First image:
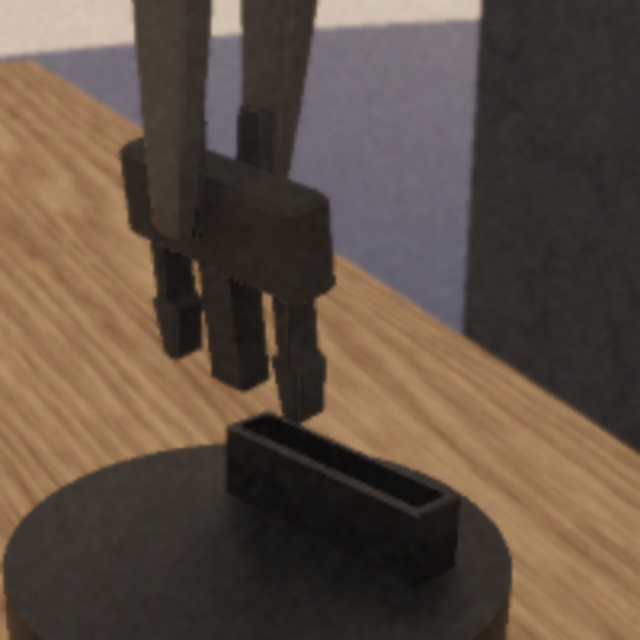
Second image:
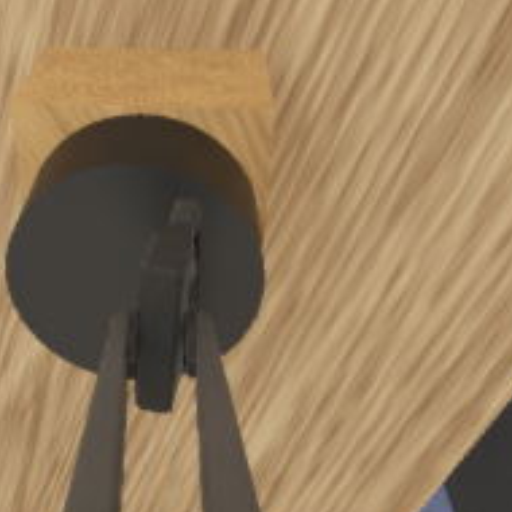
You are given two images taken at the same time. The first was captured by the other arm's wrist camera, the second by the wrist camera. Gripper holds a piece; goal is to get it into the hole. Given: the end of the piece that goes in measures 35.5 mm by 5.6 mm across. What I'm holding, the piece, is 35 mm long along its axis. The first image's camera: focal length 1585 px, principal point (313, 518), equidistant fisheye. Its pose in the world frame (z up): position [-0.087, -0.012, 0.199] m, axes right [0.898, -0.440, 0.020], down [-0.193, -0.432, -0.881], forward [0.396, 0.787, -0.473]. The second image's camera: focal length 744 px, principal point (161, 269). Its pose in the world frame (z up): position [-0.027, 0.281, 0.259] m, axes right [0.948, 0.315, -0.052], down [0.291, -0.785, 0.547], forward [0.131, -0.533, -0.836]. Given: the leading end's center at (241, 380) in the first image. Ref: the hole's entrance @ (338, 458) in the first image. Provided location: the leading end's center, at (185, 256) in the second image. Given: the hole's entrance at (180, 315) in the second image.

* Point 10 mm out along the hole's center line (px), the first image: (340, 393)
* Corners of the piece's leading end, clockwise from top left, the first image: (163, 353), (191, 340), (326, 410), (297, 425)
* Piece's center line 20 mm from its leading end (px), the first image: (228, 261)
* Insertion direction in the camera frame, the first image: [-0.02, 0.88, 0.47]
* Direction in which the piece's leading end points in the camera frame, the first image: [0.07, 0.82, 0.57]
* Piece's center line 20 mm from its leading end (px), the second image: (169, 305)
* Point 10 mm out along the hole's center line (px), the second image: (179, 339)
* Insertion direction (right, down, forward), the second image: [0.05, -0.55, 0.84]
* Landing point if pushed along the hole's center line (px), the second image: (185, 246)
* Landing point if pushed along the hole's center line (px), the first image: (241, 410)
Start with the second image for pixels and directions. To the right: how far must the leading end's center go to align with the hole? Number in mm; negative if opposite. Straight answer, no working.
0
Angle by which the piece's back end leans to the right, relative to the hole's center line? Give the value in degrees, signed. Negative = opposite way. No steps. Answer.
-8
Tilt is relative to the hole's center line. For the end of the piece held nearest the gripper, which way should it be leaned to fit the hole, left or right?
right
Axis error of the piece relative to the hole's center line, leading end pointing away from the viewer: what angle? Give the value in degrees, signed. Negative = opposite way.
-1
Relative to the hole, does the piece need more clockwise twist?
No.
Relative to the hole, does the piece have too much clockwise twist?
Yes.
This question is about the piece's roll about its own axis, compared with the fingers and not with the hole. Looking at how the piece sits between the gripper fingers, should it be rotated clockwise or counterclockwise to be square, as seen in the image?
Counterclockwise
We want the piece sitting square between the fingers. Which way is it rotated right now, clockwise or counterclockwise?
Right now it's rotated clockwise, by 3°.
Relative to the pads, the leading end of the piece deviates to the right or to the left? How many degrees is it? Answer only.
Right, 12°
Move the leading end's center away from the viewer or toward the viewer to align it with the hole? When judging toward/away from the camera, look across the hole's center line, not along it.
Away
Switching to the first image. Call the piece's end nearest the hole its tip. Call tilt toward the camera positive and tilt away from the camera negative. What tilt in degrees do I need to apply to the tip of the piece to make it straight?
+7°
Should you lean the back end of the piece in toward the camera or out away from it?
away
